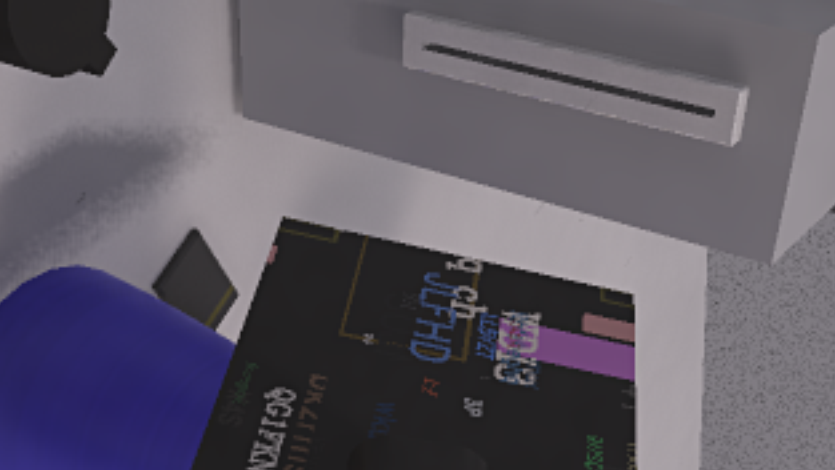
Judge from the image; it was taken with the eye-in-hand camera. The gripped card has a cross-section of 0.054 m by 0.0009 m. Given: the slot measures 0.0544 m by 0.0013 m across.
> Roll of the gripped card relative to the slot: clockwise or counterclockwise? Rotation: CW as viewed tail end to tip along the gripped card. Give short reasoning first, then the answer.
Across its tip, its midline runs from [291, 220] to [624, 293]
Matched to the slot, that would run from [291, 247] to [630, 267]
So it's rolled about 10° clockwise
Answer: Clockwise

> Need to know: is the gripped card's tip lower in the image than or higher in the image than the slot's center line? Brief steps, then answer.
Tip at [459, 257], slot at [560, 77]
Gap along the axis ≈ 36.1 mm
Pushed straight in, it lands at [569, 189]
Its miss has a component of 102.1 px down in the image
Scale that way ≈ 6.14 px/mm
Offset = 102.1 / 6.14 = 16.6 mm
Answer: Lower

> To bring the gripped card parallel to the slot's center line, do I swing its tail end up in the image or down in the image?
Up

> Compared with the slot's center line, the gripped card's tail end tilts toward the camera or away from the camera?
Toward

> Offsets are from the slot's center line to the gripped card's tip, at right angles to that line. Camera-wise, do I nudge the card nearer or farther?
nearer

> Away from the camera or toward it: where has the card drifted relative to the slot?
Away from it

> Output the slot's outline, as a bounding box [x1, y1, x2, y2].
[424, 41, 709, 116]

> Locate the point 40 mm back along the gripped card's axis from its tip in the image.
[432, 424]
